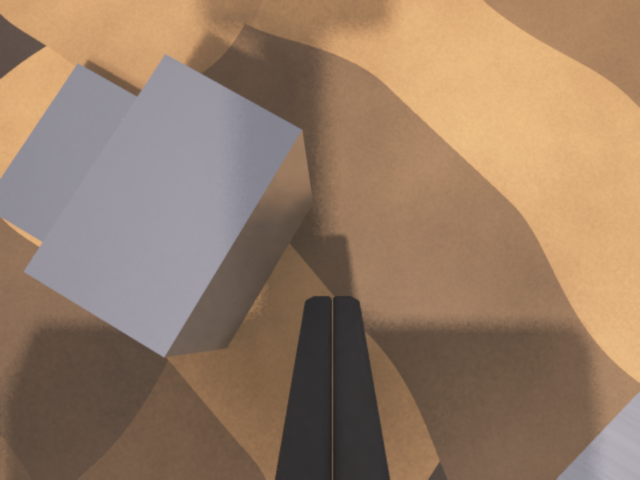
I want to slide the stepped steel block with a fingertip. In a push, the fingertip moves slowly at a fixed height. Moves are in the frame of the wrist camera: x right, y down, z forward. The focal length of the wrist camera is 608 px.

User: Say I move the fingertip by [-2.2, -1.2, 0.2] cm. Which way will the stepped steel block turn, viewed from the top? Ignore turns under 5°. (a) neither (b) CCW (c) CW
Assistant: a
